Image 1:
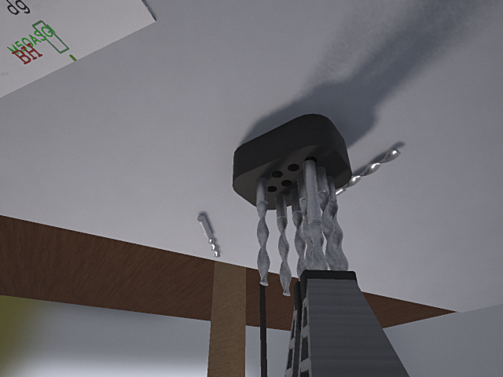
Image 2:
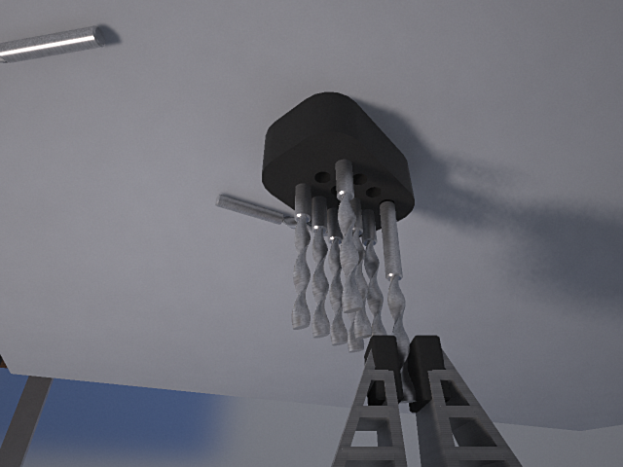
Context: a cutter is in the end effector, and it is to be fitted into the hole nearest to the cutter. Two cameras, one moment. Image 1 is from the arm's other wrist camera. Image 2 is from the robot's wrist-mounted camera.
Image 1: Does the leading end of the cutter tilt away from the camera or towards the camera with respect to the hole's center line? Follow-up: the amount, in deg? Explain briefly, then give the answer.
Leading end at (308, 162)
30 mm back along its center line: (315, 223)
If it were straight, that would be at (316, 222)
The difference has a component of 1.0 px away from the camera
At about 1.2 px/mm, that's 1.0 / 1.2 = 0.8 mm
Its tail end leans asin(0.8 / 30) = 2° that way, so its leading end points towards the camera
Answer: 2° towards

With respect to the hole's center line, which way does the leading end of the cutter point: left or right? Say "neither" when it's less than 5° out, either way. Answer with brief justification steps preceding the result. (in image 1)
Leading end at (308, 162)
30 mm back along its center line: (315, 223)
If it were straight, that would be at (316, 222)
The difference has a component of 1.6 px left
At about 2.59 px/mm, that's 1.6 / 2.59 = 0.6 mm
Its tail end leans asin(0.6 / 30) = 1° that way, so its leading end points right
Answer: neither

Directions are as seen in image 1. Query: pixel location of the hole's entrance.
(310, 160)

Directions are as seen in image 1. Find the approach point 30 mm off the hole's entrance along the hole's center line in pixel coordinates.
(318, 219)

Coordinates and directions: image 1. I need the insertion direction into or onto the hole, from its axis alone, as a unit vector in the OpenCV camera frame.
[0.00, -0.82, 0.57]

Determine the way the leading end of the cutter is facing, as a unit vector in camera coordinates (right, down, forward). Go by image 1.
[0.01, -0.84, 0.54]

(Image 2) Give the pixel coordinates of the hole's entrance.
(386, 204)

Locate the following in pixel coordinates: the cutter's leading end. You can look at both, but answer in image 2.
(387, 205)

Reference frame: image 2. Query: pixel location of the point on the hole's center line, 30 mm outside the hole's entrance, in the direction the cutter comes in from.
(396, 276)

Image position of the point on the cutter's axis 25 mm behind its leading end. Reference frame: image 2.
(392, 264)

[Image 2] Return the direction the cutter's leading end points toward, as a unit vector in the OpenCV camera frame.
[0.03, -0.82, 0.58]

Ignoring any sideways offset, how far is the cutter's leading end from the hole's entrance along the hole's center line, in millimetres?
1.2 mm

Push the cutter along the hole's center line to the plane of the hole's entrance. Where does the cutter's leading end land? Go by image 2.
(386, 202)

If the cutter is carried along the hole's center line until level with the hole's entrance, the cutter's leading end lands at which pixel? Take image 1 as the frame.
(308, 160)
